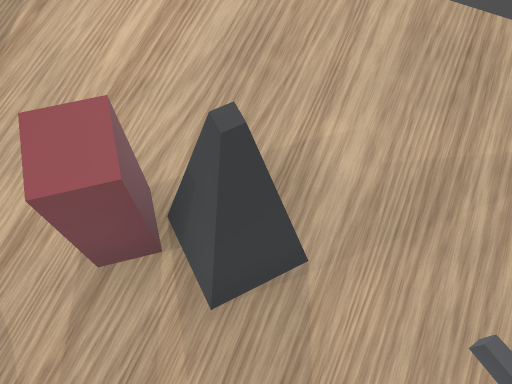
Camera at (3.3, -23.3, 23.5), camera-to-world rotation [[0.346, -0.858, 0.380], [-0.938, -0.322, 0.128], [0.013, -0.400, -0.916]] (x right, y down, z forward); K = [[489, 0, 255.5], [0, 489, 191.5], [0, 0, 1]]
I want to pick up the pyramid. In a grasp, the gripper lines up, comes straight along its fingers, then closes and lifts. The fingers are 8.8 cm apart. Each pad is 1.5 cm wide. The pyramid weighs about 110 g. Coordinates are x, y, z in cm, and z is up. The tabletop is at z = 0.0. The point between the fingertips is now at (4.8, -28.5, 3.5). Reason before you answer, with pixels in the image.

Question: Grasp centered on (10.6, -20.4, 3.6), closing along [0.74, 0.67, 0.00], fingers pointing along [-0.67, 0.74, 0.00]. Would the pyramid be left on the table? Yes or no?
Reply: Open fingertips: (211, 127) and (285, 302)
Their height above the table: 3.6 cm
Way in: clear.
The fingers overlap it by 1.8 cm from their tips.
Width at the pads: 4.2 cm
Once gripped, the pads press on it about 10° from head-on.
Weight: about 110 g
Center of mass: (234, 214)
The pads can hold that.
Answer: No
